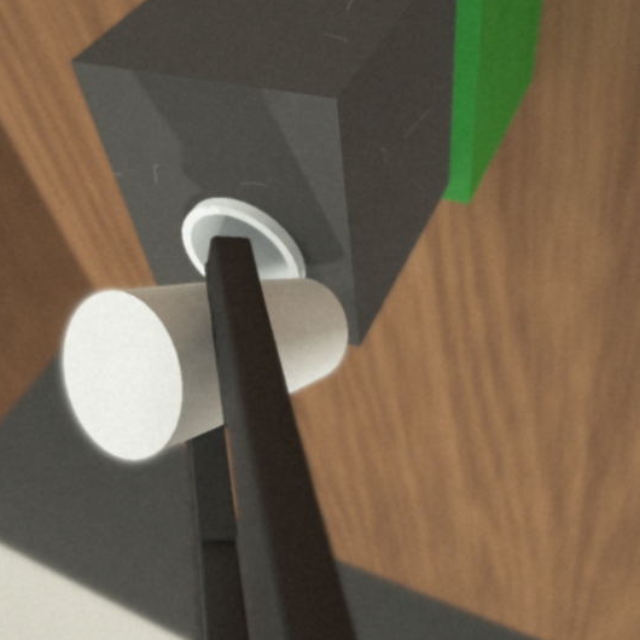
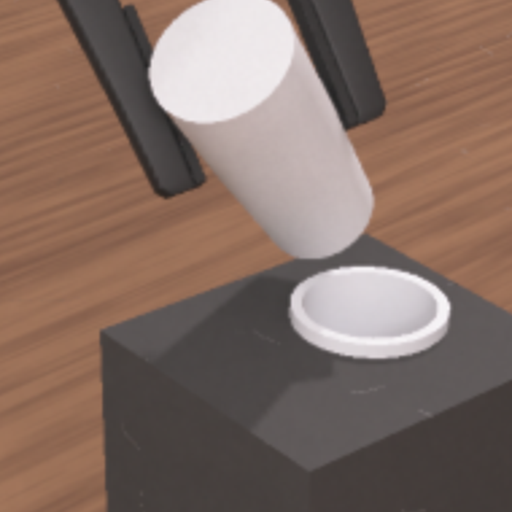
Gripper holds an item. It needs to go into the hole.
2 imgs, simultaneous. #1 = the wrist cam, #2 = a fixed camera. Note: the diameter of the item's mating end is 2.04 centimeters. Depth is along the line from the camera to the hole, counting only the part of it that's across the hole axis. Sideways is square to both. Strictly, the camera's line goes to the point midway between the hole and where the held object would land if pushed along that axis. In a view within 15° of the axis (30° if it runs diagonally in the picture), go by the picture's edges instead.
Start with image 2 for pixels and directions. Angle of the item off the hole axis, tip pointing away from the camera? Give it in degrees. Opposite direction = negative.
32
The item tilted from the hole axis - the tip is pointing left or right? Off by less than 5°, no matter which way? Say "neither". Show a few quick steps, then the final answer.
Tip at (320, 210)
30 mm back along its center line: (252, 105)
If it were straight, that would be at (326, 31)
The difference has a component of 68.2 px left
At about 6.76 px/mm, that's 68.2 / 6.76 = 10.1 mm
Its tail end leans asin(10.1 / 30) = 20° that way, so its tip points right
=> Right
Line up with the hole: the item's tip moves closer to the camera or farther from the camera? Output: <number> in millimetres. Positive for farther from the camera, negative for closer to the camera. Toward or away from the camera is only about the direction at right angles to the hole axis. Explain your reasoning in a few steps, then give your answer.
Image 2: tip at (320, 210), hole at (370, 304)
Image 1: tip at (302, 329), hole at (239, 259)
Let g be the gap along the axis, d the offset away from image 2's camera, and s the offset to the right in image 2
s ≈ -8.5 mm
In image 2 it looks 14.6 mm out along the axis: 0.87 g + 0.48 d + 0.01 s = 14.6
In image 1 it looks 15.9 mm across the axis (right is positive): 0.99 d - 0.13 s = 15.9
Solving: g = 8.6 mm, d = 14.9 mm
=> -14.9
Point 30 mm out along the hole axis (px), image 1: (149, 380)
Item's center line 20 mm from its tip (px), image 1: (230, 347)
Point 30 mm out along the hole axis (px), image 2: (379, 126)
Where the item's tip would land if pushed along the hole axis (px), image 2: (318, 257)
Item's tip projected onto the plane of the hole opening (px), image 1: (323, 295)
